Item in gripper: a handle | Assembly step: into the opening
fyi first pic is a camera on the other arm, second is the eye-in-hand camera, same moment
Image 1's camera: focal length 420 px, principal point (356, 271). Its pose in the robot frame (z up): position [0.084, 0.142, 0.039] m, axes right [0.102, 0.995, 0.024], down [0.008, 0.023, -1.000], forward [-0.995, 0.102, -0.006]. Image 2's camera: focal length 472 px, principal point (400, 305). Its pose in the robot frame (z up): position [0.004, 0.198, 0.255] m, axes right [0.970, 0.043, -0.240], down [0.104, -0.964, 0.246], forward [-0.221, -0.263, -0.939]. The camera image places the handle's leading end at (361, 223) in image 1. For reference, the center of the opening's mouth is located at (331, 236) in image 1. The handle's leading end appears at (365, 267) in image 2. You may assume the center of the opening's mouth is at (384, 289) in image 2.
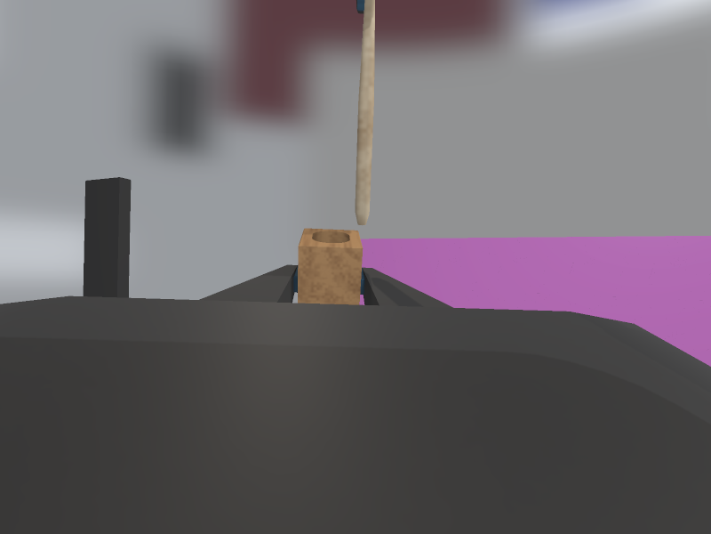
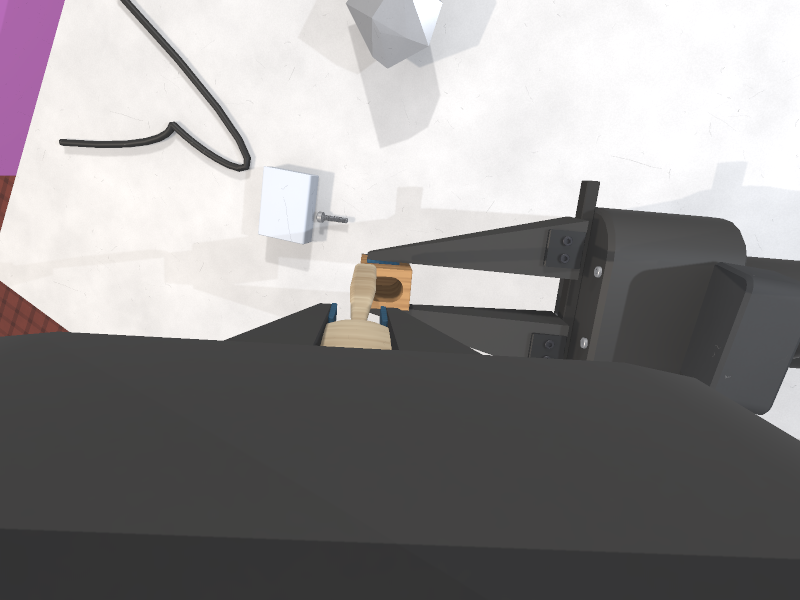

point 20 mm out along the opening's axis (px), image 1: (333, 173)
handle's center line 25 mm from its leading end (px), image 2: (364, 280)
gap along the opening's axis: 2.8 mm
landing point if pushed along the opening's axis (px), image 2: (365, 266)
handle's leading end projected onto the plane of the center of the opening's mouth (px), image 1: (361, 231)
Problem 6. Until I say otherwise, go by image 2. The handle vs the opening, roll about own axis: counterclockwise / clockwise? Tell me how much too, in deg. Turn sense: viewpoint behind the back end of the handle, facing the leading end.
0°
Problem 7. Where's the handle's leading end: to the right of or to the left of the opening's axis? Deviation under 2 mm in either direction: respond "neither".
left
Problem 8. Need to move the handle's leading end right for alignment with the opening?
yes
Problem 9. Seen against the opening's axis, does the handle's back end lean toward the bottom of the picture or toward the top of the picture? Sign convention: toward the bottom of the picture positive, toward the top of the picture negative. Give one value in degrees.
1
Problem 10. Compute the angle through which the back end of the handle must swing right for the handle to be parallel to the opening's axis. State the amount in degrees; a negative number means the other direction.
1
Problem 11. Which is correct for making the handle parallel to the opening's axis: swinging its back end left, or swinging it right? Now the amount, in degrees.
1° right
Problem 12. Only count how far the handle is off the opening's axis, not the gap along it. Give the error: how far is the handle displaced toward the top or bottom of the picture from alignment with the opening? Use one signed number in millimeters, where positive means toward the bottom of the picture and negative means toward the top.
-11.1 mm
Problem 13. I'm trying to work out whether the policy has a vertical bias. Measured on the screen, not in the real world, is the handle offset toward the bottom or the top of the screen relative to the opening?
Top
